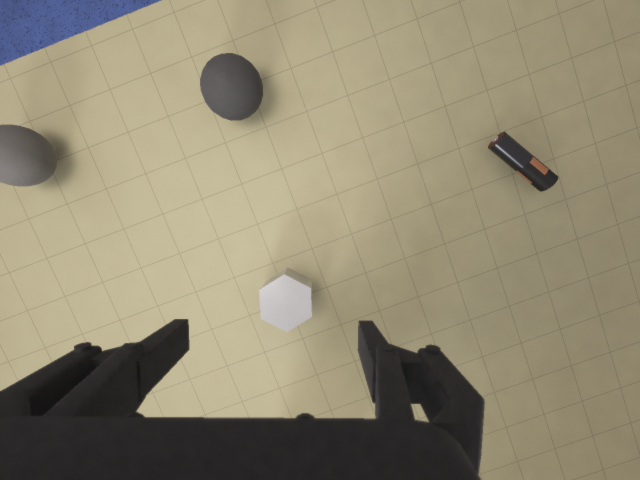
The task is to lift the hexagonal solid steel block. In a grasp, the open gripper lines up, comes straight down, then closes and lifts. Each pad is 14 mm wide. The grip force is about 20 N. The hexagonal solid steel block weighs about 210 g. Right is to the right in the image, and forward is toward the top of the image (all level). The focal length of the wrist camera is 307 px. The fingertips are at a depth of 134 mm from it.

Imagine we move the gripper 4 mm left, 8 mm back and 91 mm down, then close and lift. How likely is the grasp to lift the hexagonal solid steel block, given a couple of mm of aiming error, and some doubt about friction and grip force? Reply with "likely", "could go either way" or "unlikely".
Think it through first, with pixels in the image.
Open fingertips: (236, 295) and (336, 296)
Their height above the table: 9 mm
Way in: clear.
The fingers overlap it by 16 mm from their tips.
Width at the pads: 35 mm
Once gripped, the pads press on it head-on.
Weight: about 210 g
Center of mass: (287, 298), 1 mm horizontally from the middle of where it's gripped
The pads can hold that.
Answer: likely
